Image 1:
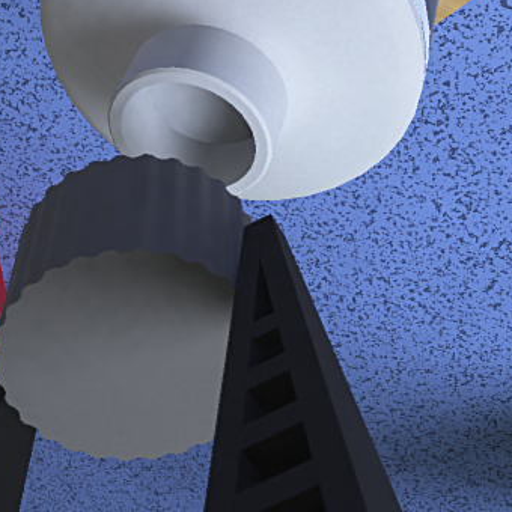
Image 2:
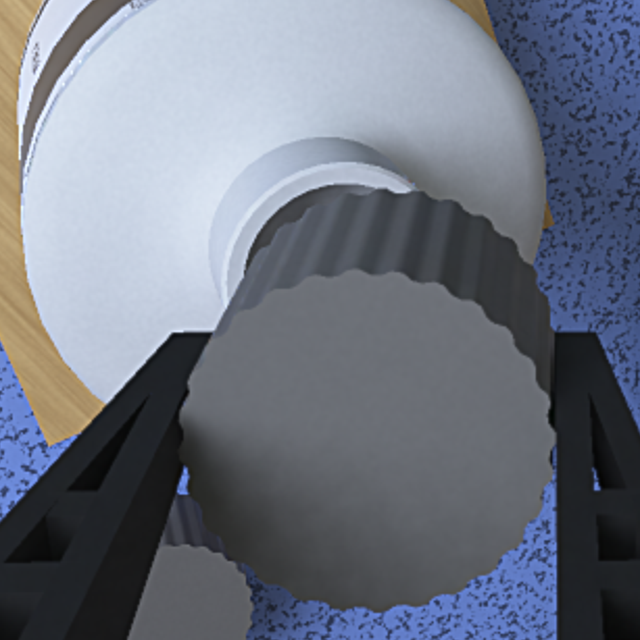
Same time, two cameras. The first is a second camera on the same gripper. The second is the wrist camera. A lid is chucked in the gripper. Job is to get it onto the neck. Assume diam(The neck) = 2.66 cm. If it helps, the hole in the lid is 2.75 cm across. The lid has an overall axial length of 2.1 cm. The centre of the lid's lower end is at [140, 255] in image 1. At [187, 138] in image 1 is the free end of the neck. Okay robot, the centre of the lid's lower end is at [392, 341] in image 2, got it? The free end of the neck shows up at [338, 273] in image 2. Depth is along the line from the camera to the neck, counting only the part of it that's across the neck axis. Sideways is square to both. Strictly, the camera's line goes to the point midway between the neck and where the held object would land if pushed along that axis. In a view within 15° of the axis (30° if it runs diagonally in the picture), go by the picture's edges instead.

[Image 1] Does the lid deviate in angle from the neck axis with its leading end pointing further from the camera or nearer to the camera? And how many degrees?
Further, 17 degrees
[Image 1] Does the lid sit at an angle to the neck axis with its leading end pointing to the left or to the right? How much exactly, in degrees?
Left, 12 degrees
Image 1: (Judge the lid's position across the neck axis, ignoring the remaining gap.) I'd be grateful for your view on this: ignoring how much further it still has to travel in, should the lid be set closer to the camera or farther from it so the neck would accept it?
closer
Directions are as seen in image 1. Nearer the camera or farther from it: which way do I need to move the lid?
Nearer the camera.
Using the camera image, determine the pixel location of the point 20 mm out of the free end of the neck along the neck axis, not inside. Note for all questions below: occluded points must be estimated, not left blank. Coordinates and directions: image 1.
[146, 230]
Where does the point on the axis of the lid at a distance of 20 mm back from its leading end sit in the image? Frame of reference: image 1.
[132, 356]
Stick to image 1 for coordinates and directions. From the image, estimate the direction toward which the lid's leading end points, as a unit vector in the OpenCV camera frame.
[-0.07, -0.43, 0.90]
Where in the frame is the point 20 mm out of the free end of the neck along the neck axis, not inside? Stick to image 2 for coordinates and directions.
[379, 340]
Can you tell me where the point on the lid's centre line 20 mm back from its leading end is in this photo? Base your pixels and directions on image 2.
[368, 440]
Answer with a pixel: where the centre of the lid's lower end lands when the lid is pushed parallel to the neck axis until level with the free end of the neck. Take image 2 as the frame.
[342, 263]
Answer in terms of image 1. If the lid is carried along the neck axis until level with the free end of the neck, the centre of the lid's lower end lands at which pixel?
[189, 144]
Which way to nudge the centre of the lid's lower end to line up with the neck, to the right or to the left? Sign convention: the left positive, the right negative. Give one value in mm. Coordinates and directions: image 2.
+0.5
